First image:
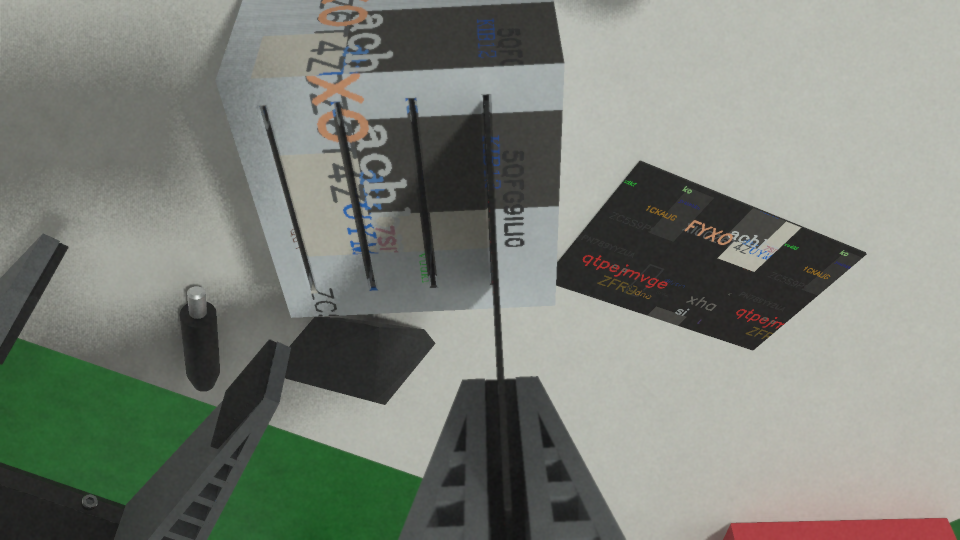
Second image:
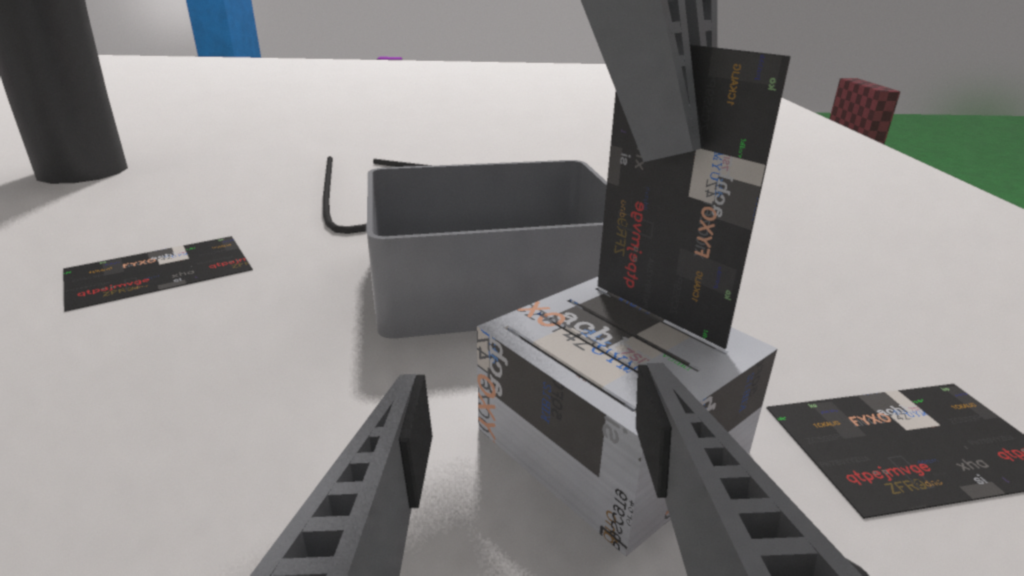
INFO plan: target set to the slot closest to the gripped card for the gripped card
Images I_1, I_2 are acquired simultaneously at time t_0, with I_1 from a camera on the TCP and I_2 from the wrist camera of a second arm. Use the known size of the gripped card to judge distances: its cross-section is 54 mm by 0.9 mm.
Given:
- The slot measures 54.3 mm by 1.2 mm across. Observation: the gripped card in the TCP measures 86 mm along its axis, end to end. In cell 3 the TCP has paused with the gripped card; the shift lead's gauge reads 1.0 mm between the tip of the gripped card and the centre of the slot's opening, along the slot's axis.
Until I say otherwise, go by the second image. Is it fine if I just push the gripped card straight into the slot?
Yes. It's lined up and straight, so slide it straight in.
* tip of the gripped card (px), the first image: (490, 203)
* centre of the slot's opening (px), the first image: (490, 200)
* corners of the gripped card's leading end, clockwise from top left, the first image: (484, 106), (488, 105), (495, 282), (492, 282)
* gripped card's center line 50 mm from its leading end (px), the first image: (500, 393)
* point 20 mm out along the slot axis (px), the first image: (493, 266)
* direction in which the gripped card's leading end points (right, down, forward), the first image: [-0.03, -0.72, 0.69]
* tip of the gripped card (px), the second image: (656, 315)
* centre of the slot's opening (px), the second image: (655, 317)
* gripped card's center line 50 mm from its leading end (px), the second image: (677, 172)
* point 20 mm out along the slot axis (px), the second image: (663, 265)
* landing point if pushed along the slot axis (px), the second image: (655, 317)
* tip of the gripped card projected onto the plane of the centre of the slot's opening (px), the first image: (490, 200)
